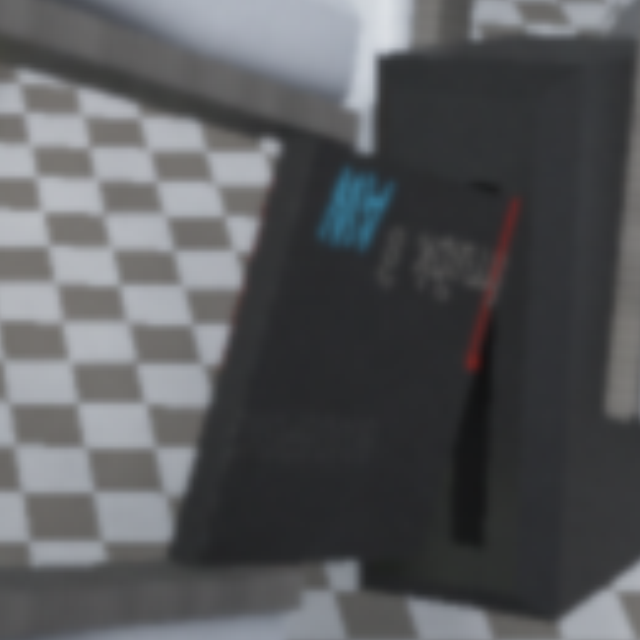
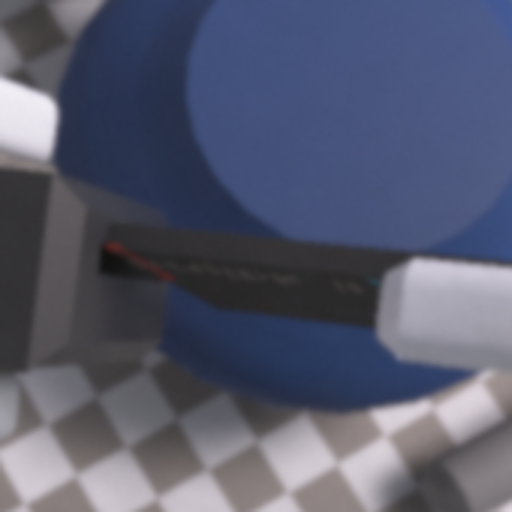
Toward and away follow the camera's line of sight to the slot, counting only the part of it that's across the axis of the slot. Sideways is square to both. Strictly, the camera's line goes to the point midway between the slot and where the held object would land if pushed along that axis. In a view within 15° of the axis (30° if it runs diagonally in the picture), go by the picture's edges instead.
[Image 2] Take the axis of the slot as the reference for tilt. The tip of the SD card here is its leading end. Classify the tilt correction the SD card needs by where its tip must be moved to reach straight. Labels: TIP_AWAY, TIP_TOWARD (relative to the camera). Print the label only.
TIP_TOWARD
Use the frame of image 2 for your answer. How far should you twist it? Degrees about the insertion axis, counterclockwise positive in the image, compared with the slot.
+9
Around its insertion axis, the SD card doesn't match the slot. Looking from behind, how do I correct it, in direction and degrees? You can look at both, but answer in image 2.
Counter-clockwise by 9°
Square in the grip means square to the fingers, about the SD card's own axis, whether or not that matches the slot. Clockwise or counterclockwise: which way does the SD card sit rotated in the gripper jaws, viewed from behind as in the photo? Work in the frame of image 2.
Clockwise
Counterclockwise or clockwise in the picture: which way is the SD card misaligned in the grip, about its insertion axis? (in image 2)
clockwise
